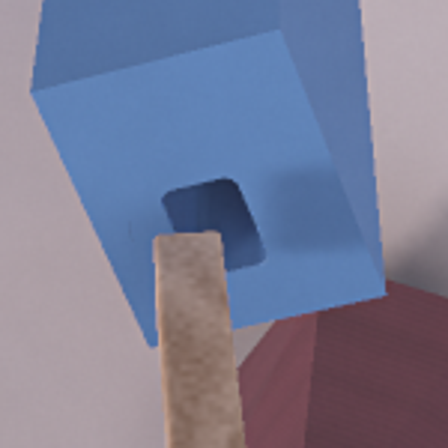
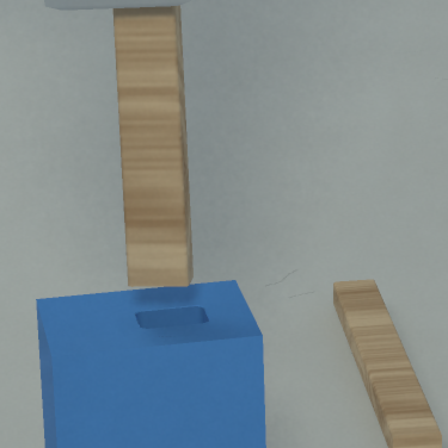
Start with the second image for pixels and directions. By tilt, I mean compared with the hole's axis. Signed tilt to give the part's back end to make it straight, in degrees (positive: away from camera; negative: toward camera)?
-5°

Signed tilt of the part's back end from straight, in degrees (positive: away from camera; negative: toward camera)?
+5°

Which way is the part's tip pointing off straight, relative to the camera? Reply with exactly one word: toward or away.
toward

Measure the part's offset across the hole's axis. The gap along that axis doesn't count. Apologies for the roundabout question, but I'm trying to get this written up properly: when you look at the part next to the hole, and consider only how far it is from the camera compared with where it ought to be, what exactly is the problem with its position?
It's too close to the camera

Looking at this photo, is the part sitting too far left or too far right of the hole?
It's sitting too far left.
